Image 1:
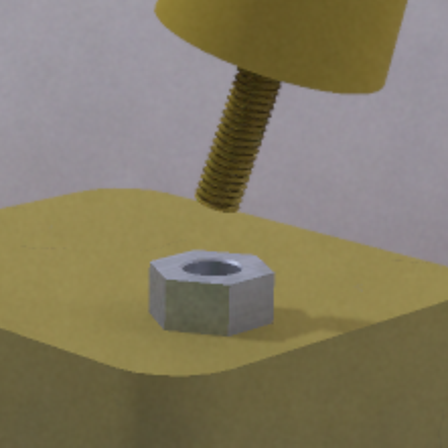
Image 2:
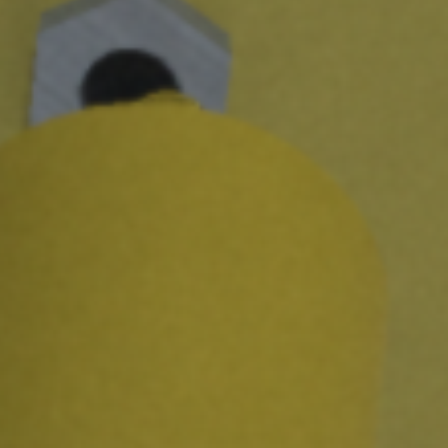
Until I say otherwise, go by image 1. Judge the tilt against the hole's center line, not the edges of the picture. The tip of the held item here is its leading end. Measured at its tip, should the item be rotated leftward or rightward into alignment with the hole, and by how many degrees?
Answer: Rightward, 16°
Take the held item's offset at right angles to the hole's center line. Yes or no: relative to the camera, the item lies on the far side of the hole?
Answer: Yes
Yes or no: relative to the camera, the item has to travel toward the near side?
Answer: Yes
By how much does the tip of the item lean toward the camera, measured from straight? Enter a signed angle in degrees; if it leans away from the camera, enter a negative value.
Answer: -5°
